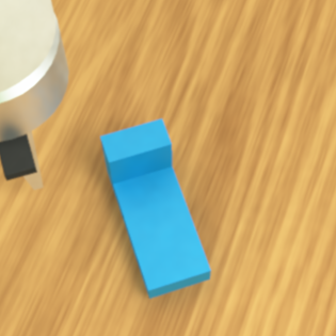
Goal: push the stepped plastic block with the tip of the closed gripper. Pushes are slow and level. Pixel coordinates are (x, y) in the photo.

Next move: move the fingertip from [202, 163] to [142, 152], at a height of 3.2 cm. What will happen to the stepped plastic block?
It slides, and turns counterclockwise by about 25° (seen from above).
